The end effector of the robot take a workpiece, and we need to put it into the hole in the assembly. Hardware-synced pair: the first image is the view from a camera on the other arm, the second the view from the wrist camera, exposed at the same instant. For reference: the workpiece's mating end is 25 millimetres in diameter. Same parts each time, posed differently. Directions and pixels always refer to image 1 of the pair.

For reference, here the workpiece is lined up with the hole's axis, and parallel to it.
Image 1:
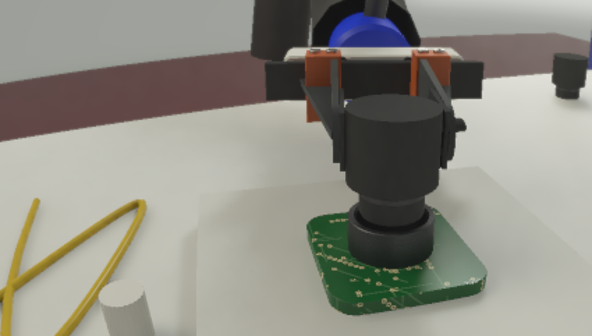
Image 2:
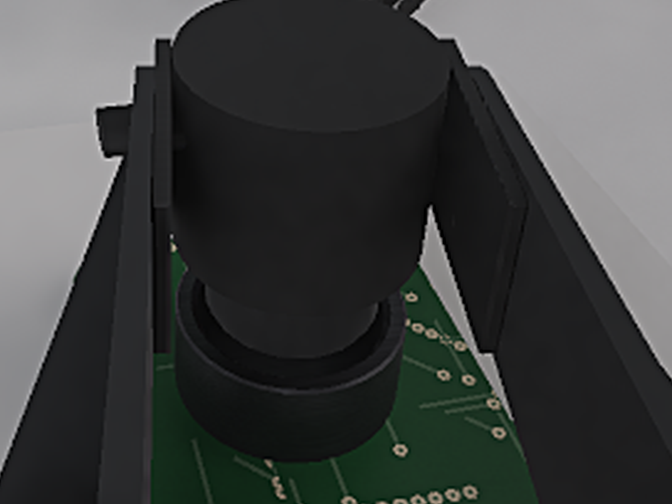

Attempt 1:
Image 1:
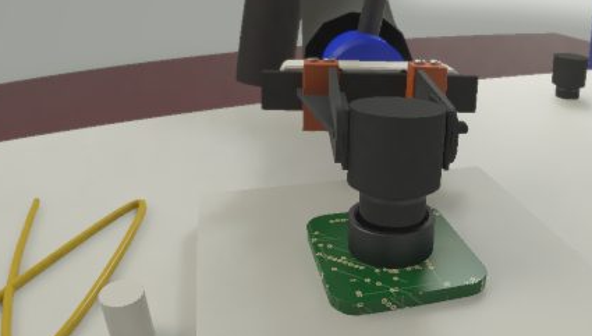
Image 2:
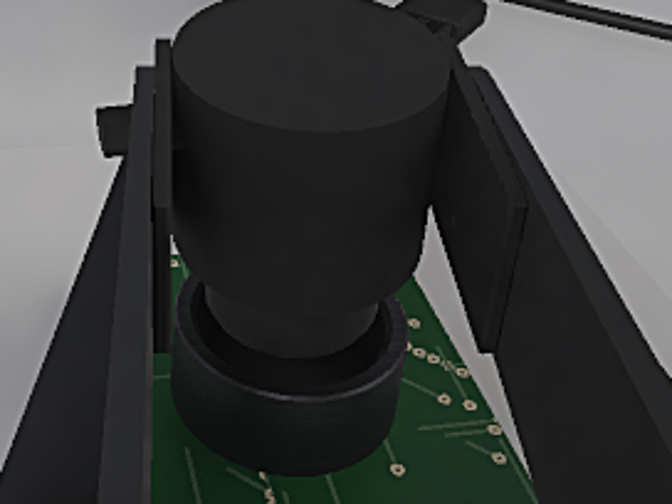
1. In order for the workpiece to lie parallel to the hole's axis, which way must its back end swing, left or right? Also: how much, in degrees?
1 deg left

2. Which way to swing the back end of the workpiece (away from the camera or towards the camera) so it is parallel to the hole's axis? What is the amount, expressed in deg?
4 deg towards

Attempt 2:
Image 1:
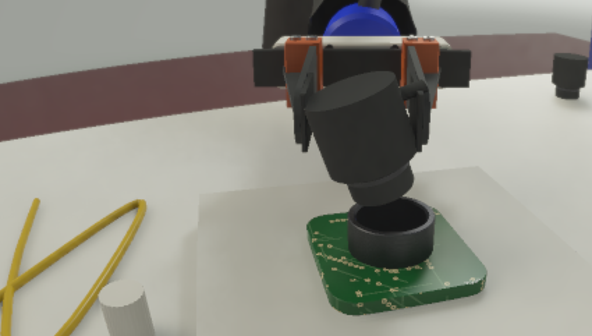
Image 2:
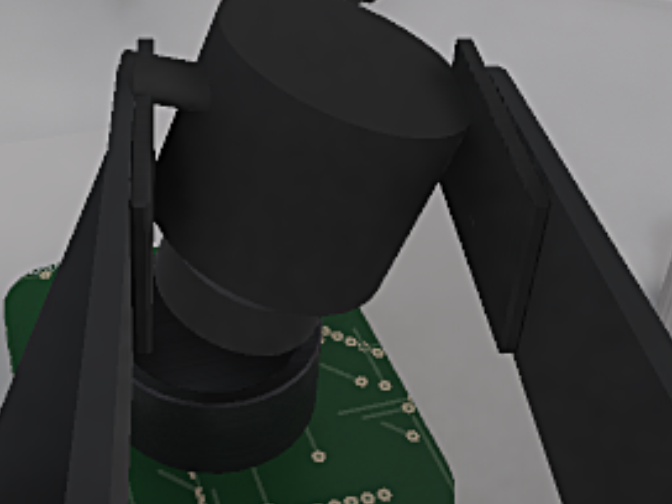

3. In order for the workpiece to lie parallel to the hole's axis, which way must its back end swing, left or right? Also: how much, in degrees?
18 deg right

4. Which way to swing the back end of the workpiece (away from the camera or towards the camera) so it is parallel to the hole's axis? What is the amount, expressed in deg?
3 deg away
